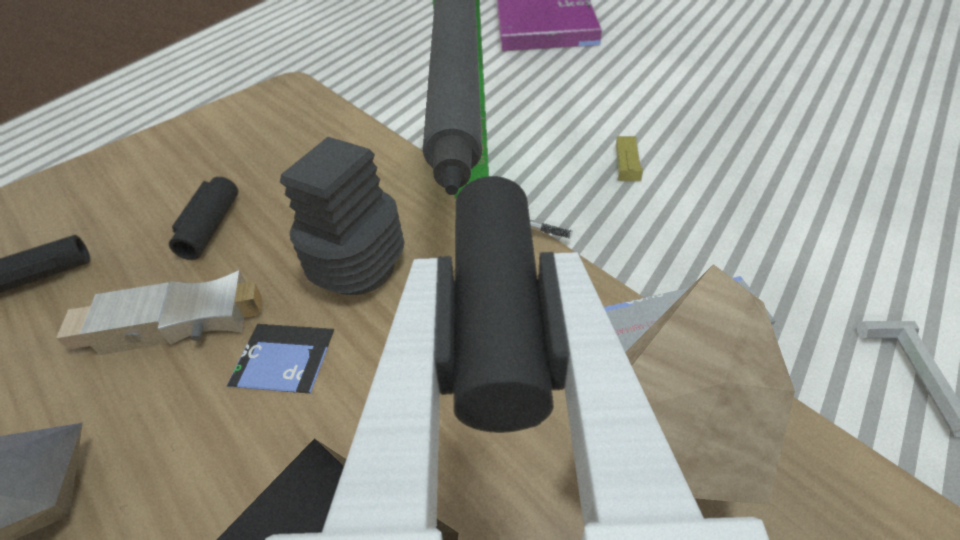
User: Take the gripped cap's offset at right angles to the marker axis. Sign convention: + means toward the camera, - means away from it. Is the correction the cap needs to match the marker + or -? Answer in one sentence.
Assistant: The correction is -.

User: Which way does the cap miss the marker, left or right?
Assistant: right

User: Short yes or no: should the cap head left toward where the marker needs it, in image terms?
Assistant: Yes

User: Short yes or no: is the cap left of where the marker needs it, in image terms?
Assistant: No
